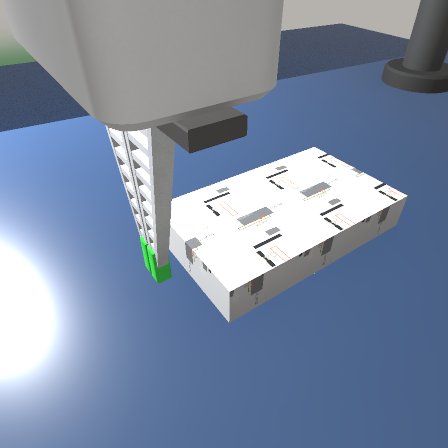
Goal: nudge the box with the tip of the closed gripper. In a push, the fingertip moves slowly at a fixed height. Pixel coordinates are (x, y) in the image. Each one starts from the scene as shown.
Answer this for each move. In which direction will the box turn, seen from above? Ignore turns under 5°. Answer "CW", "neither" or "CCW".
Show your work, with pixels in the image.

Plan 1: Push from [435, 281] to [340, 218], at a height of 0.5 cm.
Center of mass: [280, 216]
Looking along the push, its line passes 3.9 cm right of the center of mass.
Pushing on the right turns it counterclockwise.
Answer: CCW

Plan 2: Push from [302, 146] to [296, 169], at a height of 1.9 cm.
Center of mass: [280, 216]
Looking along the push, its line passes 0.2 cm left of the center of mass.
The fingertip meets that side 51° from head-on, so it slides along it, and the force ends up left of the center of mass.
That turns it clockwise.
Answer: CW

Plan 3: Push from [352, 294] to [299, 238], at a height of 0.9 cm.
Center of mass: [280, 216]
Looking along the push, its line passes 0.1 cm right of the center of mass.
That leaves almost no lever to turn it.
Answer: neither
